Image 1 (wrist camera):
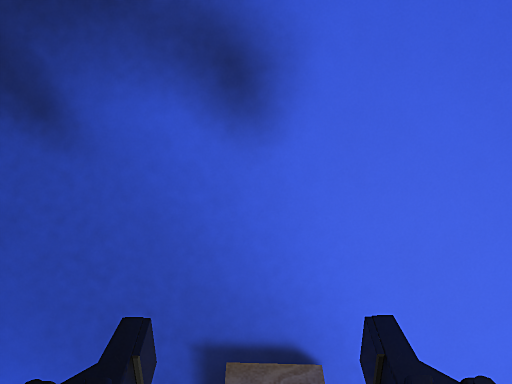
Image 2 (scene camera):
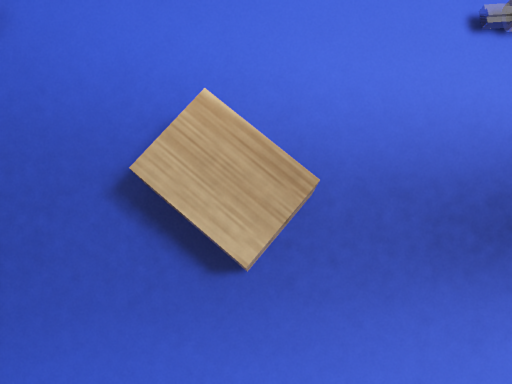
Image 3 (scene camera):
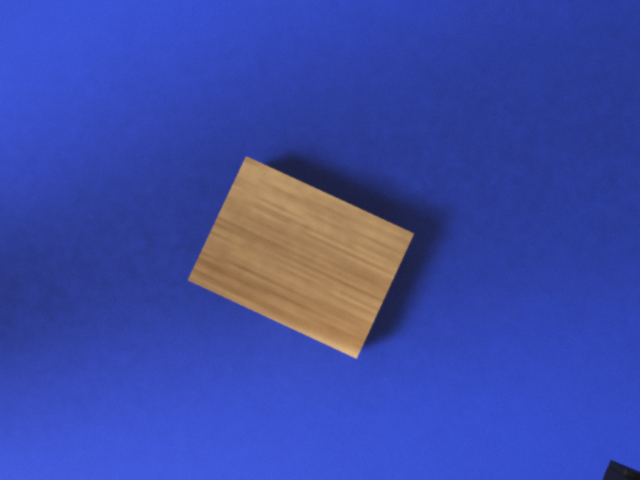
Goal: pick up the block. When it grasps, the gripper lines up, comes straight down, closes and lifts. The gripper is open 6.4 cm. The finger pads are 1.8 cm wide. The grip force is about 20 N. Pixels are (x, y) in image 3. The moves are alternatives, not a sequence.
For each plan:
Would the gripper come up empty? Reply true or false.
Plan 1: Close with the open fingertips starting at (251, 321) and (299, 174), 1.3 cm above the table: false
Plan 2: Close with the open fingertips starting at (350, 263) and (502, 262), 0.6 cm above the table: true
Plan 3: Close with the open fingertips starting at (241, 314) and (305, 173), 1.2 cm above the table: false
